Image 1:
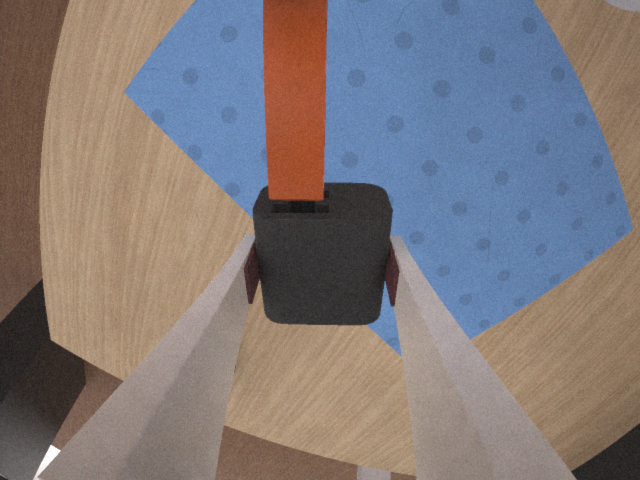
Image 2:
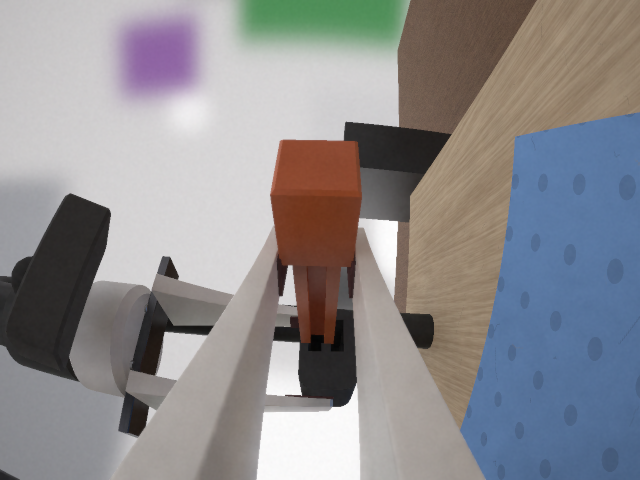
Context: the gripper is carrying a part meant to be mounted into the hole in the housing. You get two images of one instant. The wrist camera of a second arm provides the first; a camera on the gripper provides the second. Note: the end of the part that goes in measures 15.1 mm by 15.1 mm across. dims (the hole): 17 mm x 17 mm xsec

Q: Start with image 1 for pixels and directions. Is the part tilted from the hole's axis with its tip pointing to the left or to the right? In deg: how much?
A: Left, 1°

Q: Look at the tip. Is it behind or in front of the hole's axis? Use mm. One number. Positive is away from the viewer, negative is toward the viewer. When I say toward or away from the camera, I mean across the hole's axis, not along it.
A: -4

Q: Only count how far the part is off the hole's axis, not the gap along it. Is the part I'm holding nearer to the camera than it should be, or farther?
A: It's nearer than it should be.

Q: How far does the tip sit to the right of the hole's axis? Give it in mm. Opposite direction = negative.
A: -1

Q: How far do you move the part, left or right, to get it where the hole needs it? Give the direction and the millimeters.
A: 1 mm right

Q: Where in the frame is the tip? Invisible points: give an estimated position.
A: (298, 190)

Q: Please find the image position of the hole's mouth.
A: (302, 200)

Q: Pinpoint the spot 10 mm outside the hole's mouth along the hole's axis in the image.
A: (301, 170)

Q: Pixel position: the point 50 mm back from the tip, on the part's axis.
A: (297, 16)

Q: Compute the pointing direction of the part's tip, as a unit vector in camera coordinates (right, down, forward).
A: [-0.02, 0.84, 0.54]

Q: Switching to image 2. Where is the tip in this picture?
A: (317, 329)

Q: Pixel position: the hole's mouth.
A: (326, 335)

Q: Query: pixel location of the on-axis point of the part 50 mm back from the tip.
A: (317, 274)

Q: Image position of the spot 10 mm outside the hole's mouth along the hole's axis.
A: (326, 326)

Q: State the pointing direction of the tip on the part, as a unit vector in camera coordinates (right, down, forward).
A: [-0.01, 0.59, 0.80]

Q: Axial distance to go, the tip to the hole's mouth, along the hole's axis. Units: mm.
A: 5 mm

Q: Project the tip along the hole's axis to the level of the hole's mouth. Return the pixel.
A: (317, 333)

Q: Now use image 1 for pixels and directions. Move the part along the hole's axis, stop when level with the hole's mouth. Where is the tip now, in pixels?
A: (298, 206)

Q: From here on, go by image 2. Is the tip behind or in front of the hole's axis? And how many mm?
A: Behind, 1 mm

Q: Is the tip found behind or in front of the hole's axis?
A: Behind

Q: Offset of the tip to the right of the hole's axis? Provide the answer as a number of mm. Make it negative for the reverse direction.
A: -4
